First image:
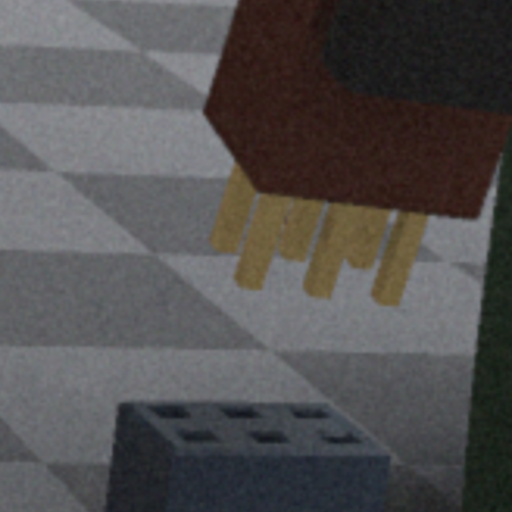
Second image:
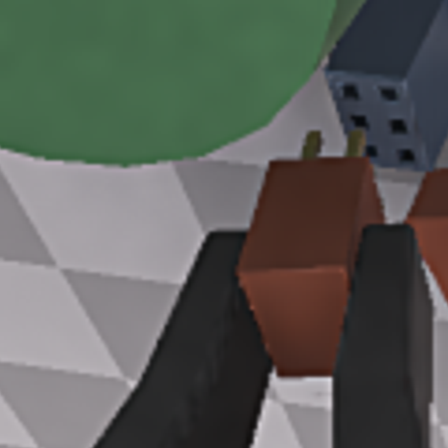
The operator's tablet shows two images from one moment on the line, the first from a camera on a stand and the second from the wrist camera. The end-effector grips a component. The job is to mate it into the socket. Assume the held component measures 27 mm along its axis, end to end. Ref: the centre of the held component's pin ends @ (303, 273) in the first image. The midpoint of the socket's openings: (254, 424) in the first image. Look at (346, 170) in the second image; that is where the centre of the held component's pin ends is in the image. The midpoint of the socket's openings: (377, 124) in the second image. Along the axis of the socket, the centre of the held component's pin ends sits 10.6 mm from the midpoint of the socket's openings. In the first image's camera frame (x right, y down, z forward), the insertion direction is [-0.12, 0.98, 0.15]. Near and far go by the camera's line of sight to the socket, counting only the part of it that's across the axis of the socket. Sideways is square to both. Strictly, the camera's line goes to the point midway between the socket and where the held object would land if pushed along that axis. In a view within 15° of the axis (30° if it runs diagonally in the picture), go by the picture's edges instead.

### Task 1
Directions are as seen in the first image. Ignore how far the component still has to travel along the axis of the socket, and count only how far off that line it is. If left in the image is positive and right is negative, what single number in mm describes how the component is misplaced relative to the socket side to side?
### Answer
-2.0 mm

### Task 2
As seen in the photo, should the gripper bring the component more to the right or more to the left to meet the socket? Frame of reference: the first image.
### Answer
It should bring it more to the left.
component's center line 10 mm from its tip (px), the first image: (347, 141)
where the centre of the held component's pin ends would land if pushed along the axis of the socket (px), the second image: (375, 112)
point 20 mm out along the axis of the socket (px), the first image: (291, 135)

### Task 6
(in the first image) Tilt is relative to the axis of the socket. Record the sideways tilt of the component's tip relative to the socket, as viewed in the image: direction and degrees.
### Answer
Left, 10.2°

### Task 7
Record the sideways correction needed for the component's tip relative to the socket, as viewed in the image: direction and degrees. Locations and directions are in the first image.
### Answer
Right, 10.2°
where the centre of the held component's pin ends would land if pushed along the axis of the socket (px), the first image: (283, 425)

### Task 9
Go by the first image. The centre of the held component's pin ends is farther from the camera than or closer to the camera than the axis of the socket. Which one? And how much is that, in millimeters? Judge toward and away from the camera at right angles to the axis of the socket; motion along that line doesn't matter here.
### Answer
farther, 0.7 mm

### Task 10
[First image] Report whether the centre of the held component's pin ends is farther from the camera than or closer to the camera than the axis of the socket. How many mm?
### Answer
farther, 0.7 mm

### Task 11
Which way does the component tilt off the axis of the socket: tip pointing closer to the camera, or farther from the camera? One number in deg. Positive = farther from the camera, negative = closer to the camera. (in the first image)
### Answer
9.6

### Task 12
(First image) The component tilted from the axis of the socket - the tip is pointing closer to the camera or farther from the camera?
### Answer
farther
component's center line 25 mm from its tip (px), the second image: (312, 312)
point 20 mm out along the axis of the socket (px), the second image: (322, 237)

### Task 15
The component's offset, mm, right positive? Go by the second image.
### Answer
-0.9 mm

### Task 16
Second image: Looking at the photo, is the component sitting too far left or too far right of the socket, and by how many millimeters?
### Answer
Too far left, 0.9 mm
